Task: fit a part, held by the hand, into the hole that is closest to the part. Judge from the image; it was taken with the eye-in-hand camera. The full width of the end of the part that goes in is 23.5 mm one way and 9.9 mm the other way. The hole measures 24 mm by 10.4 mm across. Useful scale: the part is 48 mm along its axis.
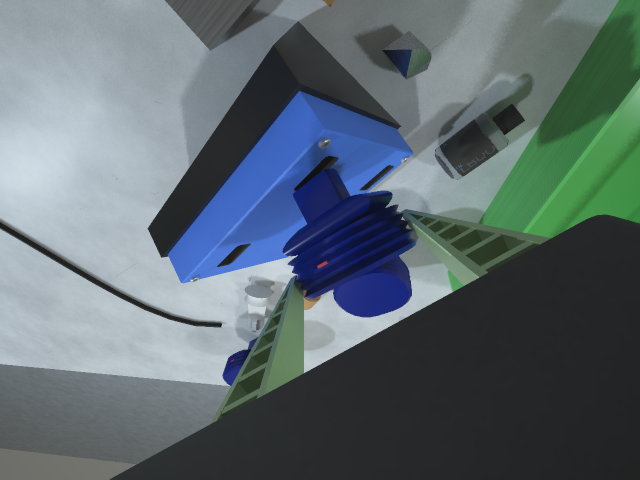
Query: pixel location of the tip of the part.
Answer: x=313, y=181
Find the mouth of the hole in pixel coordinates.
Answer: x=316, y=174
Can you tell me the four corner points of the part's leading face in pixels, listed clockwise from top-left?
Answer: x=291, y=194, x=324, y=168, x=335, y=168, x=303, y=193
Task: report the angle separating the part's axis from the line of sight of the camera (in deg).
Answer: 75°
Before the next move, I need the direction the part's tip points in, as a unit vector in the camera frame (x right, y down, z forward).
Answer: [-0.46, -0.88, 0.11]
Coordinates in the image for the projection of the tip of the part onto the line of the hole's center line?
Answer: x=318, y=177
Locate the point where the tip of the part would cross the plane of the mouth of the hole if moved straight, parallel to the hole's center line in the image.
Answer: x=311, y=178
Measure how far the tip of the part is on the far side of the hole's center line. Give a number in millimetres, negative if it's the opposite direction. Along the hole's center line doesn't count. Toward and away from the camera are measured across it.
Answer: 1
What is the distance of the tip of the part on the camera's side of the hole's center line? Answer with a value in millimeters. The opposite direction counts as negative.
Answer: -1
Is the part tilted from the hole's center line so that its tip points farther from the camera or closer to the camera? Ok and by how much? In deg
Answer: Closer, 7°
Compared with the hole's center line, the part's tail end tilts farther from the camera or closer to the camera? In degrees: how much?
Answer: Farther, 7°
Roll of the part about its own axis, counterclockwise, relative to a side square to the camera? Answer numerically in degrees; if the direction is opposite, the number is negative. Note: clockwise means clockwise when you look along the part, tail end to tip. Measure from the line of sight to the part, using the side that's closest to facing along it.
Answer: 31
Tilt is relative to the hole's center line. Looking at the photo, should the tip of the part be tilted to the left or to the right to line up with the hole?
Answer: To the left.
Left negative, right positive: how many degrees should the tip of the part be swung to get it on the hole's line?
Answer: -4°
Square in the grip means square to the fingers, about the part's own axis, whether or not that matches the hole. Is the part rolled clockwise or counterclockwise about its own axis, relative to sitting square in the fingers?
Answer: Counterclockwise
